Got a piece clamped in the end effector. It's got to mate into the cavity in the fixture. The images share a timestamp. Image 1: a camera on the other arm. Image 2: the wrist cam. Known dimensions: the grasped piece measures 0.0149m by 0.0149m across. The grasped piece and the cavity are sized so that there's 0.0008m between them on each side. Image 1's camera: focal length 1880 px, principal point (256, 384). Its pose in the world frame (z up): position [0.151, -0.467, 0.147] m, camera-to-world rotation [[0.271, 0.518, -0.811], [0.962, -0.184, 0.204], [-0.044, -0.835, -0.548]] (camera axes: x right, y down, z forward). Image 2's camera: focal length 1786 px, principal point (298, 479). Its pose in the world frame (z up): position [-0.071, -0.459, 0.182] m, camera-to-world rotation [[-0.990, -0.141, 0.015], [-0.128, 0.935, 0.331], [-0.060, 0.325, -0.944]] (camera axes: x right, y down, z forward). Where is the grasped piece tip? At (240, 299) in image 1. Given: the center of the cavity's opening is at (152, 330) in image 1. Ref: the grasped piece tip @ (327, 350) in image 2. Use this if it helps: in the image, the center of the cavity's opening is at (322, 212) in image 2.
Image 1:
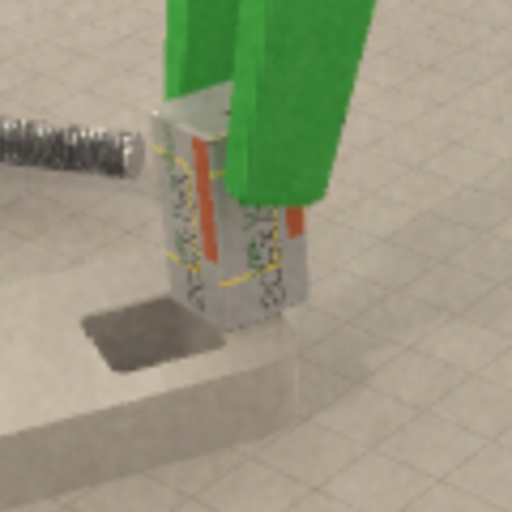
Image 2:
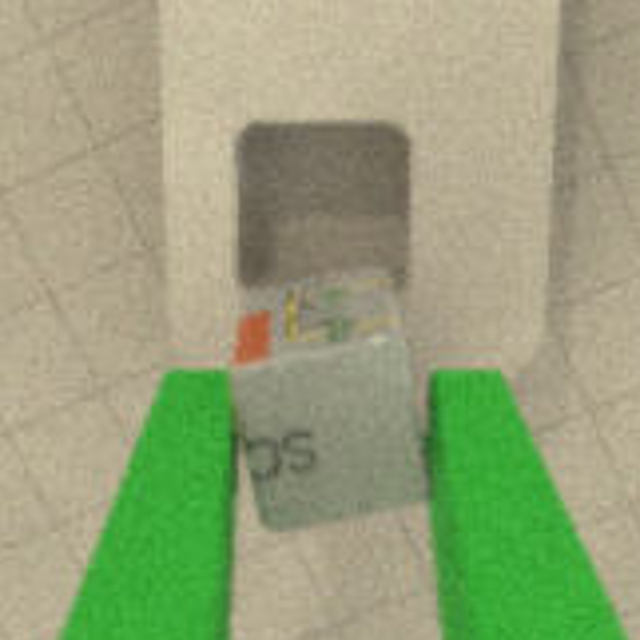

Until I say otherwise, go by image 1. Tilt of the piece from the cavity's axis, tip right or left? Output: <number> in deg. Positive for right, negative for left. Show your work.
Tip at (240, 299)
20 mm back along its center line: (228, 168)
If it were straight, that would be at (233, 171)
The difference has a component of 4.8 px left
At about 7.43 px/mm, that's 4.8 / 7.43 = 0.6 mm
Its back end leans asin(0.6 / 20) = 2° that way, so its tip points right
Final answer: +2

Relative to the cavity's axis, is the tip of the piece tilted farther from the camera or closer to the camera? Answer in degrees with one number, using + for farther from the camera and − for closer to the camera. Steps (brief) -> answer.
If it were straight, the piece would be seen about 59° from end-on
It's seen about 62° from end-on
Its back end leans 62 - 59 = 3° farther from the camera, so its tip points closer to the camera
Final answer: -3

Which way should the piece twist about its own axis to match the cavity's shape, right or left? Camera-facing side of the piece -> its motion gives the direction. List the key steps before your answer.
Across its tip, its midline runs from (199, 315) to (280, 283)
Matched to the cavity, that would run from (194, 311) to (285, 287)
So it's rolled about 12° right
Final answer: Left

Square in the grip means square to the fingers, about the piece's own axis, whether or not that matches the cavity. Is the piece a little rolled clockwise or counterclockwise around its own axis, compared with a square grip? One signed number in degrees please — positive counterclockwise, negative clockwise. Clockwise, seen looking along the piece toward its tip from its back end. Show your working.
Across its tip, its midline runs from (199, 315) to (280, 283)
Square in the fingers, that would run from (194, 311) to (285, 287)
So it's rolled about 12° counterclockwise
Final answer: +12

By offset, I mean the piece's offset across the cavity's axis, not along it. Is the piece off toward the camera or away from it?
away
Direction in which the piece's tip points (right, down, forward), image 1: [0.08, 0.86, 0.50]
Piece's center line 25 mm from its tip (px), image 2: (331, 423)
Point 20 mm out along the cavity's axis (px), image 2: (311, 255)
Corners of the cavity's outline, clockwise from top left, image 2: (236, 125), (410, 126), (407, 297), (238, 295)
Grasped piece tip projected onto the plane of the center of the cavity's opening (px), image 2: (327, 348)
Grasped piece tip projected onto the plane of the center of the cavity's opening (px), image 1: (240, 305)

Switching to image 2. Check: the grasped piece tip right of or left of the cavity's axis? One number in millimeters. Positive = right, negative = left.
+0.5

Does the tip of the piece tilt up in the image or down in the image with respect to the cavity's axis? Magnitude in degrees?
Down, 1°
